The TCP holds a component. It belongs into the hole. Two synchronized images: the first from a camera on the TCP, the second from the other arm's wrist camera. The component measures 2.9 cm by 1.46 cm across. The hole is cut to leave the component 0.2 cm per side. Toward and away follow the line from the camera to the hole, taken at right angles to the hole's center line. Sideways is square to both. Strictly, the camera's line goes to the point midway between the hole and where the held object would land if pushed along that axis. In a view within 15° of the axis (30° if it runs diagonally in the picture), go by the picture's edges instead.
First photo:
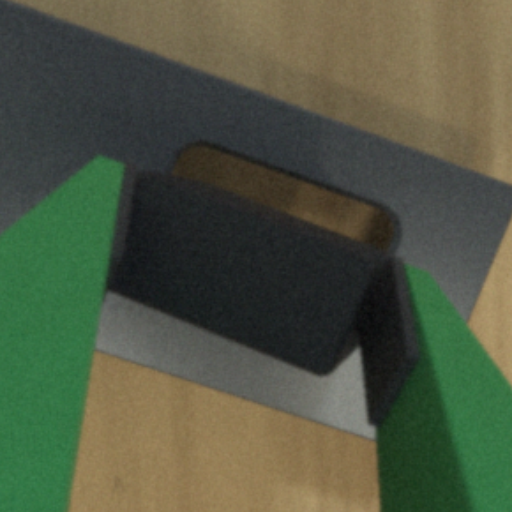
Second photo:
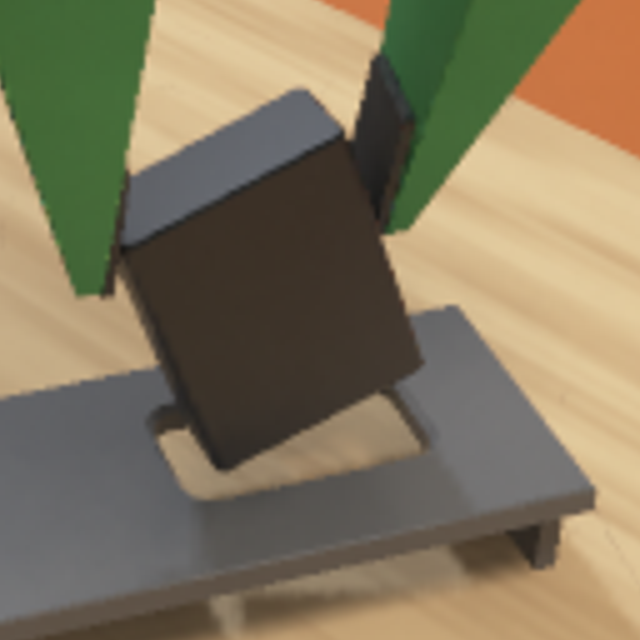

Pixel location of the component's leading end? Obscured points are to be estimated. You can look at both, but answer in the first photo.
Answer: (276, 266)

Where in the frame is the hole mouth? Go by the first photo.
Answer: (272, 241)

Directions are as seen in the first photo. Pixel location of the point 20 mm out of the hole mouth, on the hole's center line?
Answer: (292, 276)

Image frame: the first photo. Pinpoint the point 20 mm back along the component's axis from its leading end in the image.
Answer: (253, 269)

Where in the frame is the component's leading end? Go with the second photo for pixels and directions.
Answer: (303, 395)

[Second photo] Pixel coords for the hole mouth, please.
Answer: (291, 429)

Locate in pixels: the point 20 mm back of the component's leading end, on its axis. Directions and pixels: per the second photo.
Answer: (253, 266)

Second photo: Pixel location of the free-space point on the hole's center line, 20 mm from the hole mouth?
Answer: (299, 295)

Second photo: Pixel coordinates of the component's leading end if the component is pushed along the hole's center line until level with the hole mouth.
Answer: (300, 437)

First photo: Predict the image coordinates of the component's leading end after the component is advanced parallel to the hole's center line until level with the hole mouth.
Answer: (270, 255)

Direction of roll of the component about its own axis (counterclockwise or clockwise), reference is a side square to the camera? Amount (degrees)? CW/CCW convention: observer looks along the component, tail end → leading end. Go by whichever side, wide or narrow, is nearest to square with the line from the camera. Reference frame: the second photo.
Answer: Counterclockwise, 8.9 degrees

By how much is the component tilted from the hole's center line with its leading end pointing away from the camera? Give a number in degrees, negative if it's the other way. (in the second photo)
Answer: 2.3

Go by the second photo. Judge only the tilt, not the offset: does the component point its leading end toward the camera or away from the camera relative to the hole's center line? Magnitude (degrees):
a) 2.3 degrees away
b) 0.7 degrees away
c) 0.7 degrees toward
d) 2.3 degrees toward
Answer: a

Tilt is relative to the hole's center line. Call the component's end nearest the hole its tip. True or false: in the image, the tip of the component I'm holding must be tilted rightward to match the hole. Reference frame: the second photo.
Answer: False

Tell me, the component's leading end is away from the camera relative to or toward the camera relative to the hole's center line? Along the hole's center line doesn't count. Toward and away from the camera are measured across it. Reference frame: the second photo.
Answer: Toward

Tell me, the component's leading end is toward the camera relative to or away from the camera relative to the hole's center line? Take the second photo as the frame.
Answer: Toward

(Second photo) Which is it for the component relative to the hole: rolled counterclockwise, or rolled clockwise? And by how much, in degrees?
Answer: 0.0 degrees

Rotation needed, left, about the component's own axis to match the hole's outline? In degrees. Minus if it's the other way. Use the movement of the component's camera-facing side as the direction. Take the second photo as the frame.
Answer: 0.0

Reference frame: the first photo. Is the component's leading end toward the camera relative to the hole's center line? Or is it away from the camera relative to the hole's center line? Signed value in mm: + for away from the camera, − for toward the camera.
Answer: 1.6
